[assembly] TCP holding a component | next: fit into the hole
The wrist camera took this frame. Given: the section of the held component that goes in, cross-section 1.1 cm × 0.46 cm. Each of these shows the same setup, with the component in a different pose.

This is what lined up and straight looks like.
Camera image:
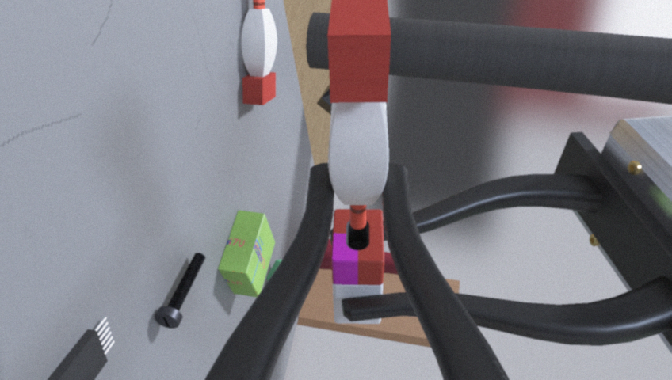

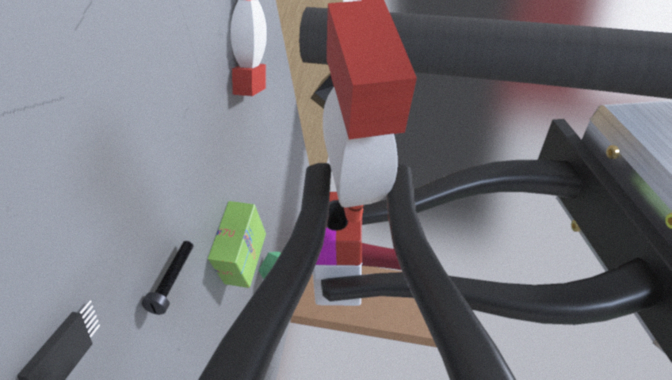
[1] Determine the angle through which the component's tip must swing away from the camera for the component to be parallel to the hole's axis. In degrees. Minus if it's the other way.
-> -13
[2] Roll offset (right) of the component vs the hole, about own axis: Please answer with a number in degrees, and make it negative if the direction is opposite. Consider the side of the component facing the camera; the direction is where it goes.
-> 13
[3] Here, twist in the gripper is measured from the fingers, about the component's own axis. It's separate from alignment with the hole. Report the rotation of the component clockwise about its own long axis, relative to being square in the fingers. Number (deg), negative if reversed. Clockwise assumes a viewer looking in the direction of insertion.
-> -13
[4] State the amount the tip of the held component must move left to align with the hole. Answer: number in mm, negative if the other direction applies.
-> 4.6
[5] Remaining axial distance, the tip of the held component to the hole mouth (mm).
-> 4.4 mm
